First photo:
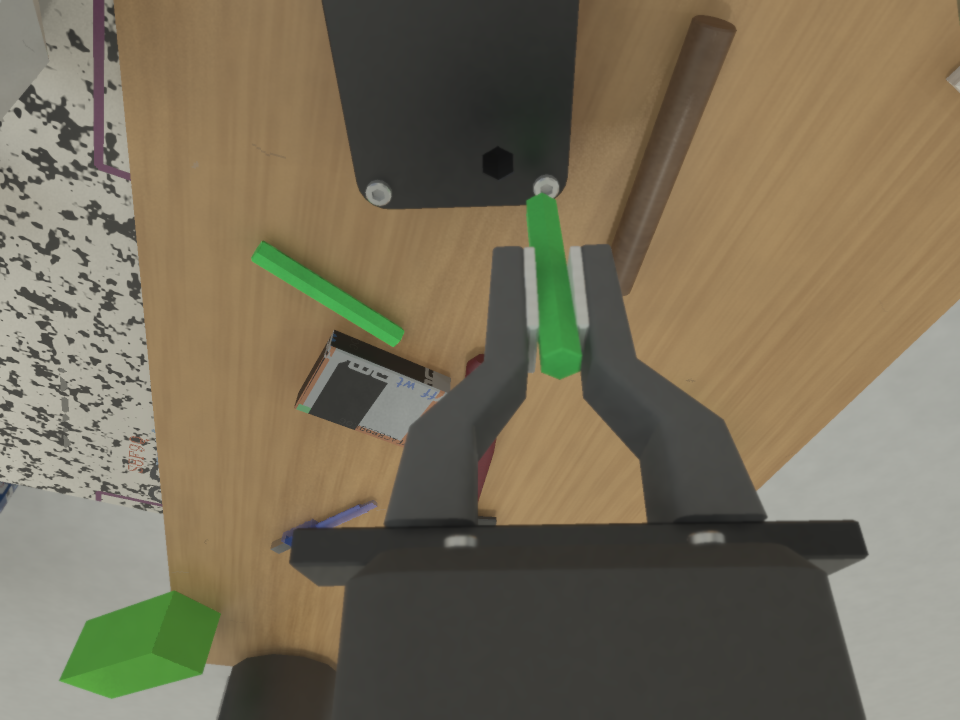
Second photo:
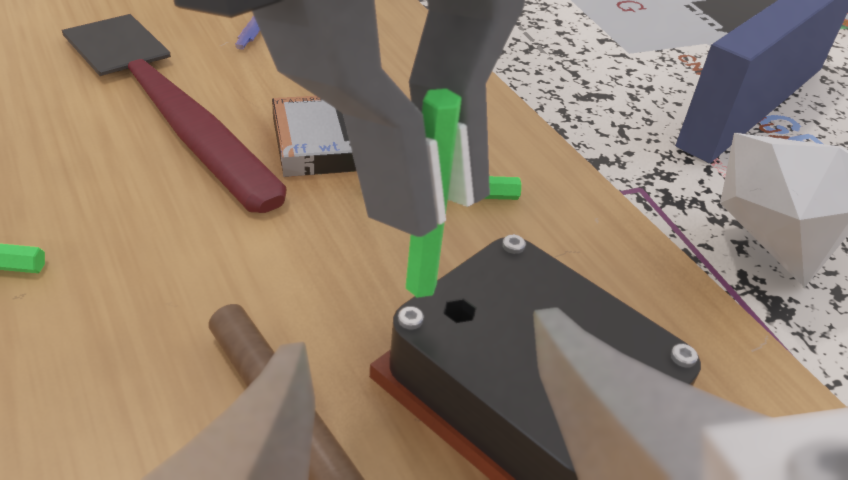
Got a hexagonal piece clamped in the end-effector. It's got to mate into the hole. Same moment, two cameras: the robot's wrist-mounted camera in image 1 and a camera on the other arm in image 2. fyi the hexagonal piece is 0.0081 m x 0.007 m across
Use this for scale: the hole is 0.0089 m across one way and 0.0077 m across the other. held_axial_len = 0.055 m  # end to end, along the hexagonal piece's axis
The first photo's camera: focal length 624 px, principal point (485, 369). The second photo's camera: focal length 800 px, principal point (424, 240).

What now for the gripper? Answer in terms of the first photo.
Shift the hexagonal piece 9.5 mm left and 6.6 mm closer to the camera. Then guide it straight in.
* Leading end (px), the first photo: (540, 206)
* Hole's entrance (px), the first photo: (498, 164)
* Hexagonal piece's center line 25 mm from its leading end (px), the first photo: (548, 267)
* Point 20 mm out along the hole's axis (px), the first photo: (499, 205)
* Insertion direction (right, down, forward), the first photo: [0.00, -0.70, 0.71]
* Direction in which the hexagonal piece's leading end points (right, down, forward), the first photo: [0.00, -0.70, 0.71]
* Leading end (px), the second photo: (420, 287)
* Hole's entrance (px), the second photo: (459, 310)
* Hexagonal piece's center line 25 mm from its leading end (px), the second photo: (429, 210)
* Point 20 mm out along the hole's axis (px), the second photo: (469, 254)
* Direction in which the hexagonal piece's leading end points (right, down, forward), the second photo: [-0.08, 0.74, 0.67]
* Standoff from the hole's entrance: 11.0 mm
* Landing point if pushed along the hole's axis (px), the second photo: (417, 317)
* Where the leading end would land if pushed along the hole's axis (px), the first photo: (538, 184)
